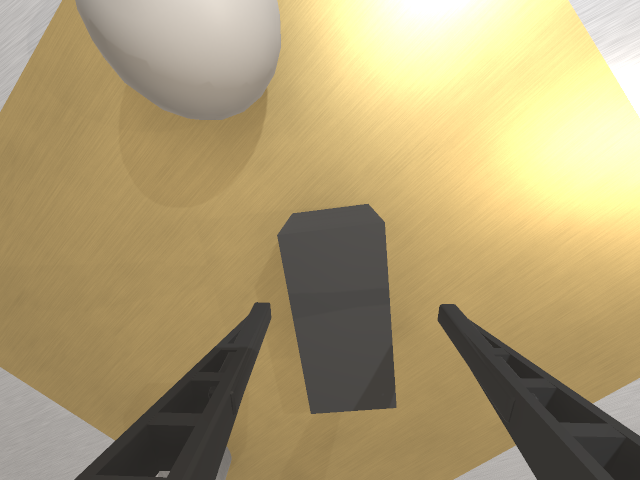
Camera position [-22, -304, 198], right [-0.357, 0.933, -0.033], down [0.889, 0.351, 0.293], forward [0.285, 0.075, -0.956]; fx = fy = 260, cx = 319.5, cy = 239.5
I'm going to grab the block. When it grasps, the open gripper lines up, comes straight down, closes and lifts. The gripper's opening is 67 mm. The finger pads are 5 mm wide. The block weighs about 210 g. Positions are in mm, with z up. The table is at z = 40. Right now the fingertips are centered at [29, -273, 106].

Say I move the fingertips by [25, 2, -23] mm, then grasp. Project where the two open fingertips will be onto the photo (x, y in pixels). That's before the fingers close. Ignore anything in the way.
[268, 326] and [399, 327]

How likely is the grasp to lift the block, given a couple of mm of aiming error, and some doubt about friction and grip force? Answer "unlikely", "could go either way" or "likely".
likely

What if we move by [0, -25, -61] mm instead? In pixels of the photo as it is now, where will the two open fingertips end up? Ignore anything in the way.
[253, 243] and [361, 243]

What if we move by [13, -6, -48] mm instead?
[272, 280] and [385, 281]

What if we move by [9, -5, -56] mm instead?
[277, 270] and [386, 271]

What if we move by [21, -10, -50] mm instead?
[262, 287] and [372, 288]

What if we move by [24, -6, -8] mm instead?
[245, 338] and [392, 341]

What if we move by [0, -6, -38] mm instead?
[275, 268] and [399, 269]

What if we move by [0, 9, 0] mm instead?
[292, 318] and [458, 320]
